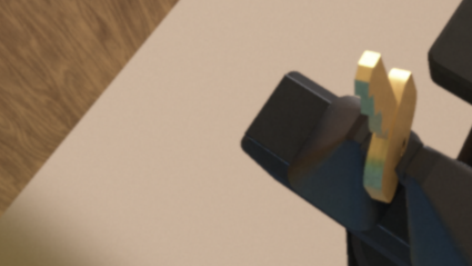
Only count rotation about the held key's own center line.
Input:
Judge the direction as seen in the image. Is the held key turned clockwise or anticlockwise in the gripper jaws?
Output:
Anticlockwise
